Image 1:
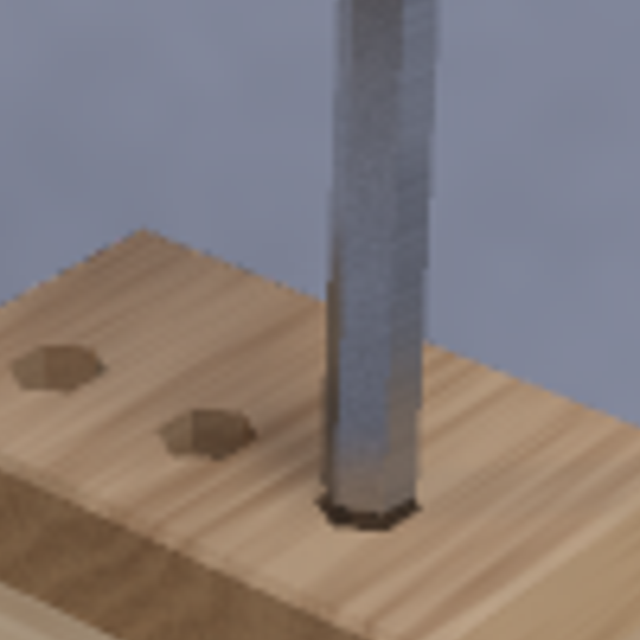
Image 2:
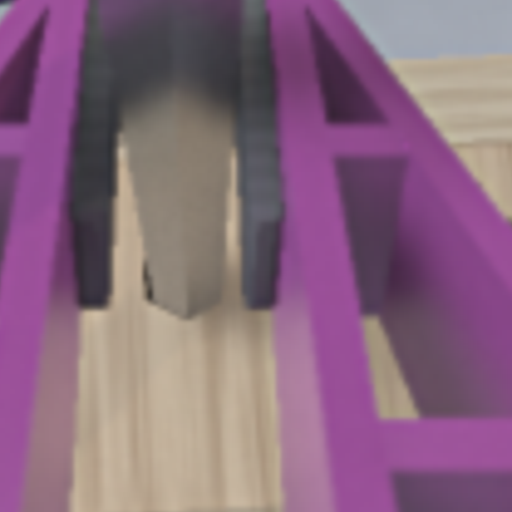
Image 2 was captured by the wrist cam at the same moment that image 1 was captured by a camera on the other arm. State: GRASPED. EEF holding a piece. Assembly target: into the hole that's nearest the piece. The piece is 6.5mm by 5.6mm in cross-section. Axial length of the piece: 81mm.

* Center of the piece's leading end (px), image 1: [368, 493]
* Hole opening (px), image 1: [368, 504]
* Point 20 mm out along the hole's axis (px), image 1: [361, 237]
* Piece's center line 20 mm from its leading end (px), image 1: [379, 222]
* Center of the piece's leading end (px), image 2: [187, 283]
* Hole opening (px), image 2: [180, 276]
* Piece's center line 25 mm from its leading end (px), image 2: [183, 200]
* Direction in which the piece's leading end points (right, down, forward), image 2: [0.02, 0.35, 0.94]
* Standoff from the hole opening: 0.3 mm
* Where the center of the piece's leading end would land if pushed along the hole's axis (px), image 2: [187, 284]
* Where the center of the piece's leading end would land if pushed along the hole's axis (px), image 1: [368, 497]

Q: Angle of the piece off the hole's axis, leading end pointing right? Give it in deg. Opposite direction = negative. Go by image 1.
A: -3

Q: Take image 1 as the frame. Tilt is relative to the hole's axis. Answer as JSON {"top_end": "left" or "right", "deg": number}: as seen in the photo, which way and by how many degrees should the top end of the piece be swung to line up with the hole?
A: {"top_end": "left", "deg": 3}

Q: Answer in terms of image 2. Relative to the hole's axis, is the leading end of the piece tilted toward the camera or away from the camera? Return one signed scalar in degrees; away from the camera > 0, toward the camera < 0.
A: +3

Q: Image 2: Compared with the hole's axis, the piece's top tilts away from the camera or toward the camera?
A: Toward
